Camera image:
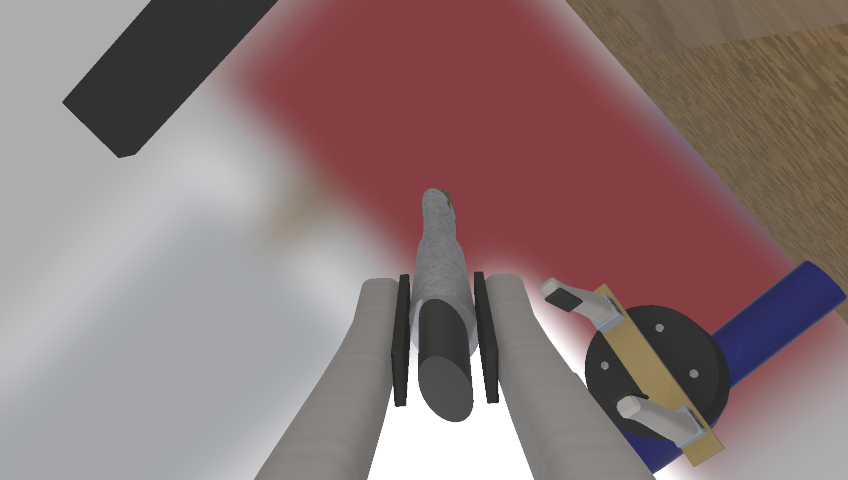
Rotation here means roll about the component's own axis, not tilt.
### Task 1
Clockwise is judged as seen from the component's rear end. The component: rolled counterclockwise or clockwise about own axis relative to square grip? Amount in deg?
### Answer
16° counterclockwise

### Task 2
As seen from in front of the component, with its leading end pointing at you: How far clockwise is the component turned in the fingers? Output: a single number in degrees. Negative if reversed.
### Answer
16

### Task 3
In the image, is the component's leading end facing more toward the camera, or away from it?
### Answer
away

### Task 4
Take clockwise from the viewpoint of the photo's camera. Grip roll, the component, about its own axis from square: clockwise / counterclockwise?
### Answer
counterclockwise
